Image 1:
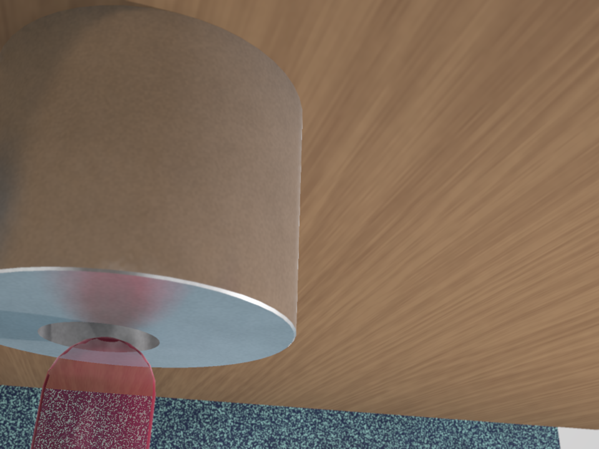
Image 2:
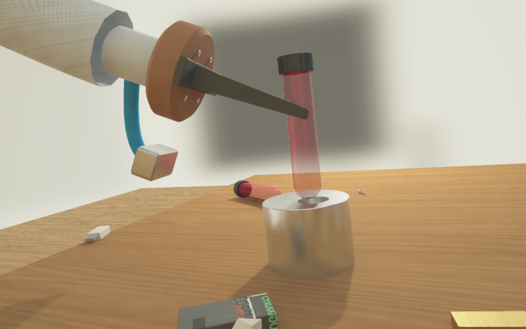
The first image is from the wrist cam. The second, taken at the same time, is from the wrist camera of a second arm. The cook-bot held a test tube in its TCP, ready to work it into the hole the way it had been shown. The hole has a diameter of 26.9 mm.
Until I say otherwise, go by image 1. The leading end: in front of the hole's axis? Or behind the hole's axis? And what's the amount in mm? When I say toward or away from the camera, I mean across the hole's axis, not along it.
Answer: in front, 4.6 mm

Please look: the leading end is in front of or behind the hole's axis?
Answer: in front

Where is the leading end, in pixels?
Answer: [108, 339]

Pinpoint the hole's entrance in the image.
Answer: [99, 338]

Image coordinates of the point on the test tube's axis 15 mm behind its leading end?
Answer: [97, 408]

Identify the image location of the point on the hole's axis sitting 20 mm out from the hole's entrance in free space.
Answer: [85, 429]

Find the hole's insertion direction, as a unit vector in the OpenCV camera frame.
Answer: [0.03, -0.91, 0.42]

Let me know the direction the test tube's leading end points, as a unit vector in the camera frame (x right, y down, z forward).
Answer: [0.03, -0.91, 0.42]

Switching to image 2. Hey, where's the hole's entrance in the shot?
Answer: [313, 200]

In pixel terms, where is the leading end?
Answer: [308, 198]

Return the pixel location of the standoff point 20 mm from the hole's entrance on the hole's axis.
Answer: [311, 176]

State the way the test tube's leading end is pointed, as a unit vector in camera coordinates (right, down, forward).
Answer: [0.11, 0.99, 0.11]

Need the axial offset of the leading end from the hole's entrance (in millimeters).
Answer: 1.2 mm

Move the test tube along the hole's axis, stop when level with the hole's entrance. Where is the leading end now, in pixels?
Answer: [308, 199]

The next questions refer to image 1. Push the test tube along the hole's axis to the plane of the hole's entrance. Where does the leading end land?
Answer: [109, 334]
